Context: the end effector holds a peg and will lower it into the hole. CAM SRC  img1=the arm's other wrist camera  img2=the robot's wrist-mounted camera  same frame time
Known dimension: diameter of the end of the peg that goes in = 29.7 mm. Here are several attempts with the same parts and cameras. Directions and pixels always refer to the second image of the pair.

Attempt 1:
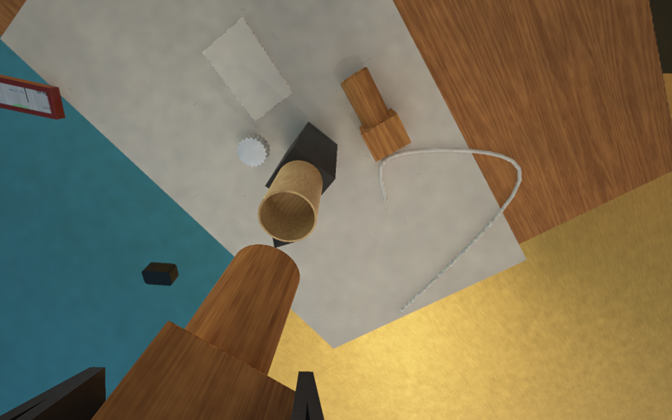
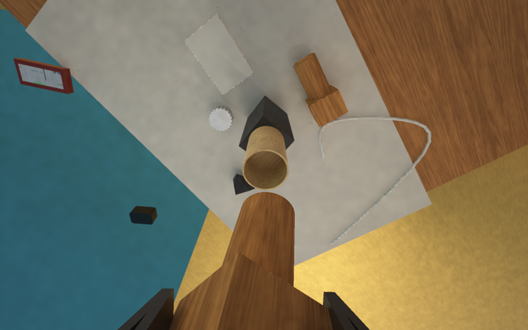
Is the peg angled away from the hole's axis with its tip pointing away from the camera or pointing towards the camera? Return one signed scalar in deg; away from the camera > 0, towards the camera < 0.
-2
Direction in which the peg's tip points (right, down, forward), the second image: [0.13, -0.49, 0.86]

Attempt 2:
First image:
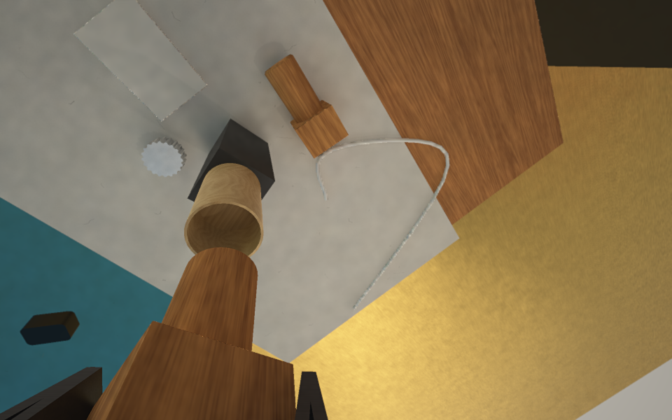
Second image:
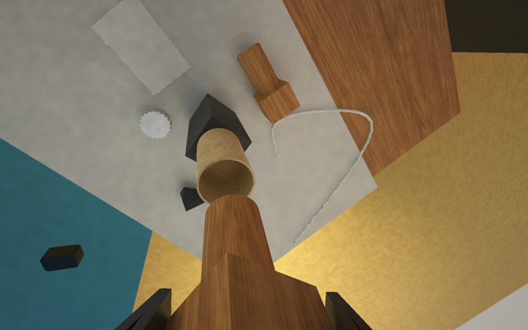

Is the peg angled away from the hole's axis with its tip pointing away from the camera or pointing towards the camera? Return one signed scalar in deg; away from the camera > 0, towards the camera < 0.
1
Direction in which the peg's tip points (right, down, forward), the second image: [-0.19, -0.45, 0.87]

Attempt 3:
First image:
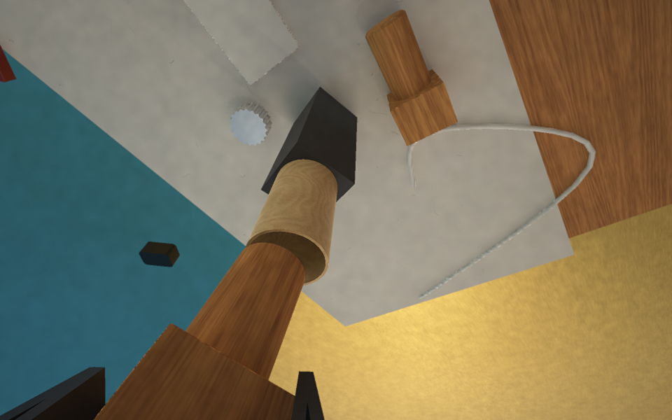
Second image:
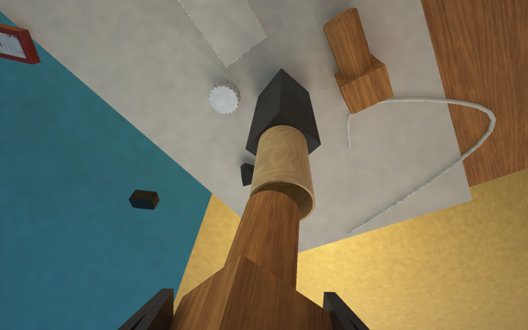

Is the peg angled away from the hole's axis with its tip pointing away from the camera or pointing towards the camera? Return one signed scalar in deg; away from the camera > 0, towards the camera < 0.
7
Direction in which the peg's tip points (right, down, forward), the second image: [0.17, -0.51, 0.84]

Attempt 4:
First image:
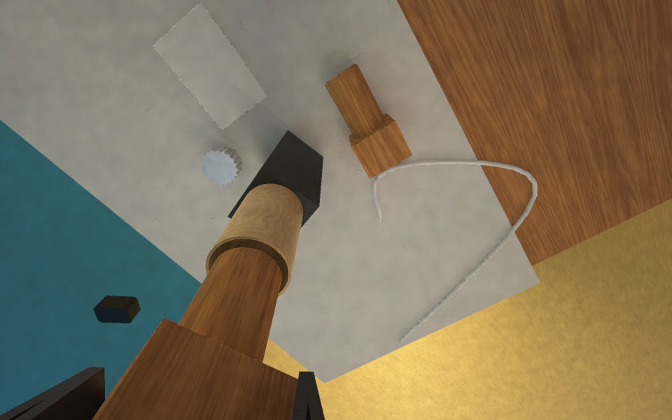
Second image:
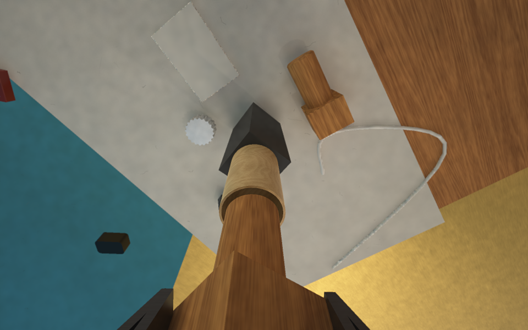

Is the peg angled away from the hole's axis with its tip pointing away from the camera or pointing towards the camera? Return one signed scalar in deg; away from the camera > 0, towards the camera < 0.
0
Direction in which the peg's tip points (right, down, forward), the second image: [-0.02, -0.45, 0.89]
